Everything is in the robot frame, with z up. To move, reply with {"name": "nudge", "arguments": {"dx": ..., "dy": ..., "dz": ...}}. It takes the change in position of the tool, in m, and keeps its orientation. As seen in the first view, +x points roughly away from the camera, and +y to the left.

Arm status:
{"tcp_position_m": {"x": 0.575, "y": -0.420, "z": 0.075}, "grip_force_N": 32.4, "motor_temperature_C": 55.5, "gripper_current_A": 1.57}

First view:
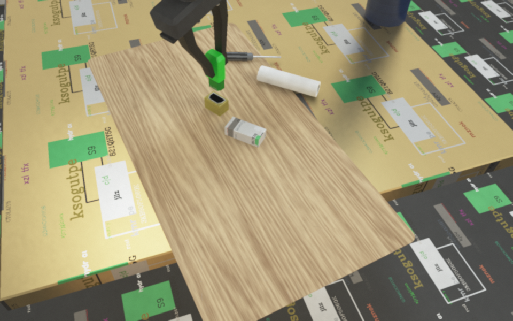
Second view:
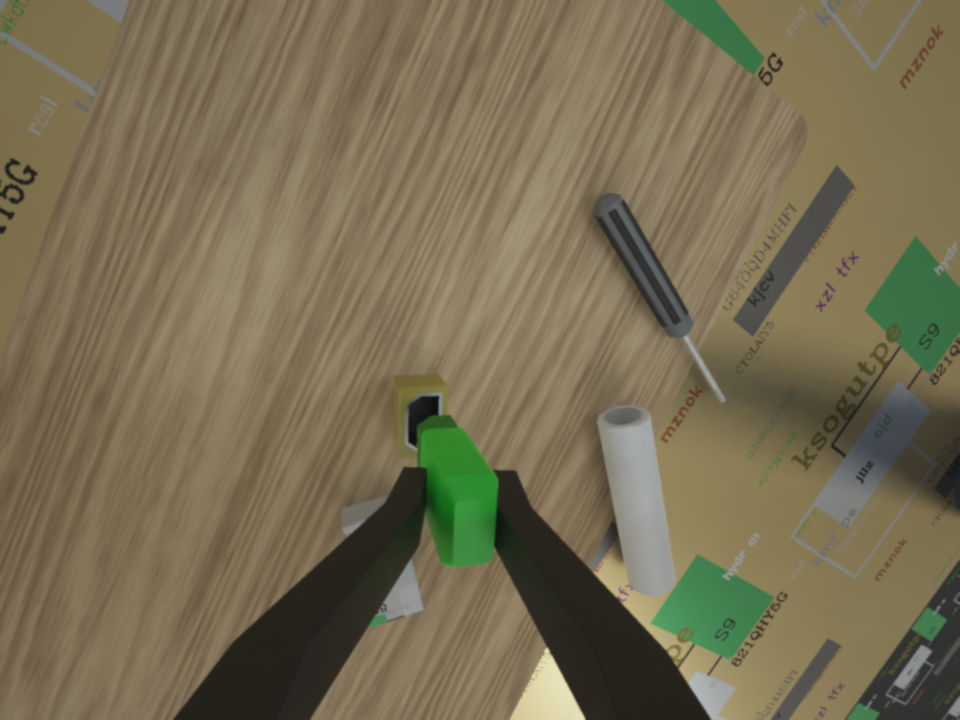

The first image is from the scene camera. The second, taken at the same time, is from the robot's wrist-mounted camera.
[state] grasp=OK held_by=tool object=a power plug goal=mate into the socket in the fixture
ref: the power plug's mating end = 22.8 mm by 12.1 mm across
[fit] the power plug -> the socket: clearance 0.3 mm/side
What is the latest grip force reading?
32.4 N
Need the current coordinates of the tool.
{"x": 0.575, "y": -0.420, "z": 0.075}
